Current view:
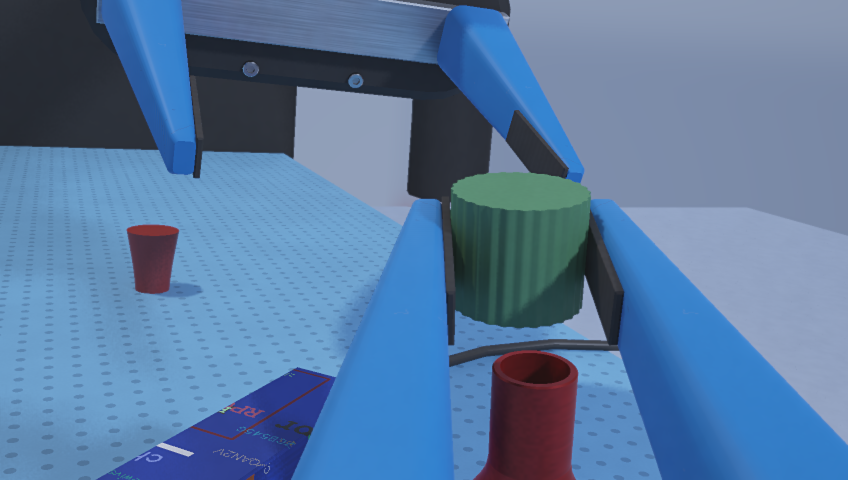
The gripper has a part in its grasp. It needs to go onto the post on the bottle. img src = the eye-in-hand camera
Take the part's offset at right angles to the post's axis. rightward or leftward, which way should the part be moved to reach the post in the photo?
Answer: rightward

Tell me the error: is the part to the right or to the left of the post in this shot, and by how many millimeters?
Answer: To the left, 4 millimeters

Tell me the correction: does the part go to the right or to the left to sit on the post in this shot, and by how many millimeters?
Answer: To the right, 4 millimeters

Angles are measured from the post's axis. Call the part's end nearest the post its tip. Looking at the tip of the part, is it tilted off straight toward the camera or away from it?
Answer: Away

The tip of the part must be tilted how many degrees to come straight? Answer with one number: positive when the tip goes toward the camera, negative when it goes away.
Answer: +2.1°

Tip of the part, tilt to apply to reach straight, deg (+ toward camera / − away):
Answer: 2.1°

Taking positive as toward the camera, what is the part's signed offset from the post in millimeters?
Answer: +3 mm

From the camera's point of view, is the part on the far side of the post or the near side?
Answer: The near side

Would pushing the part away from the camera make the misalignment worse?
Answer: No
